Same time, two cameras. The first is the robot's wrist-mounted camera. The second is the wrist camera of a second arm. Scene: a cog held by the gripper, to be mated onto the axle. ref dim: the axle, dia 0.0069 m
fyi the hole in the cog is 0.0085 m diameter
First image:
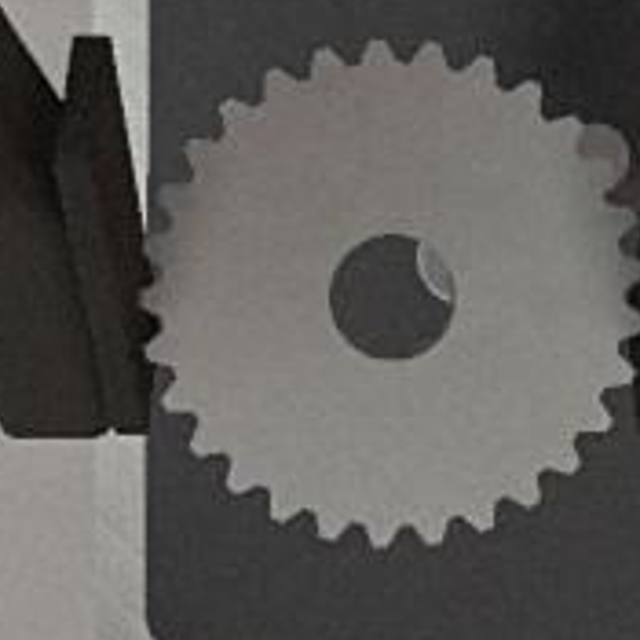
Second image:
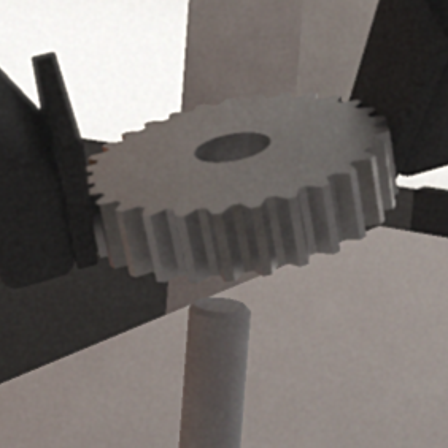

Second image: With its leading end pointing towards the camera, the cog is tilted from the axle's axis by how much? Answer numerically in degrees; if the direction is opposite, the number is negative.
-14
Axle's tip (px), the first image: [458, 261]
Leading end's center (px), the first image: [392, 290]
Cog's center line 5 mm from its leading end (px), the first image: [392, 295]
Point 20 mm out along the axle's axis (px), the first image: [379, 322]
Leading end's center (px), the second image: [243, 207]
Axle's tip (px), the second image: [220, 304]
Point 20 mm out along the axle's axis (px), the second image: [233, 126]
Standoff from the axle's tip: 11.1 mm
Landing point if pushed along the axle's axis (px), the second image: [236, 304]
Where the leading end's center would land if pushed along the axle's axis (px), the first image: [435, 259]
